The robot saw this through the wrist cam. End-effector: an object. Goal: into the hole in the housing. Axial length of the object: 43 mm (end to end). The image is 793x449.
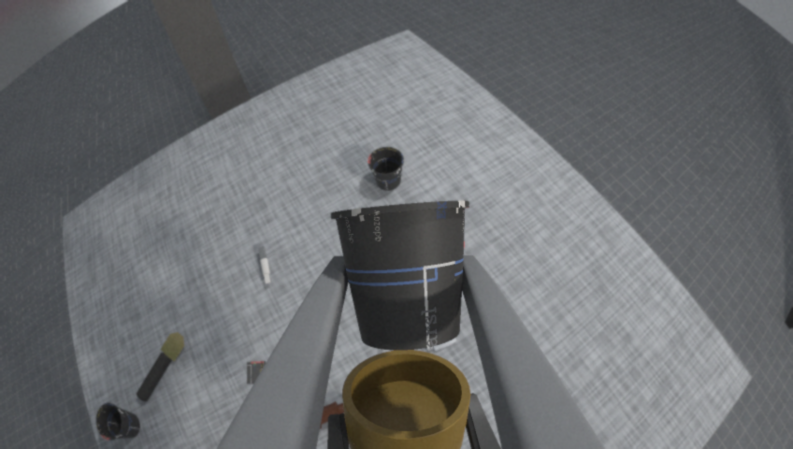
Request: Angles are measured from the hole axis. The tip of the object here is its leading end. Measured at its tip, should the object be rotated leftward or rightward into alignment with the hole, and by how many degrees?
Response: Leftward, 6°

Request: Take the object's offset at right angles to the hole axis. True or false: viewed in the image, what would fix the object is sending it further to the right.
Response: False

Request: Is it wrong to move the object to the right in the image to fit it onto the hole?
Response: Yes

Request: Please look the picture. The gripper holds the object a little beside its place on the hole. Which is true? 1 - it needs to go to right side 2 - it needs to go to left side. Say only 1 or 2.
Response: 2

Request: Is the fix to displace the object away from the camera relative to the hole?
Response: Yes

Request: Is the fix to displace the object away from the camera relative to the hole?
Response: Yes

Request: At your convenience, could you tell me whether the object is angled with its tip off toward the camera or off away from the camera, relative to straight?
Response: Toward

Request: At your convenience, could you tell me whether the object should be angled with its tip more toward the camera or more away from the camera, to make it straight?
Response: Away

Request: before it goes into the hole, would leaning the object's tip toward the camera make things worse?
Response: yes
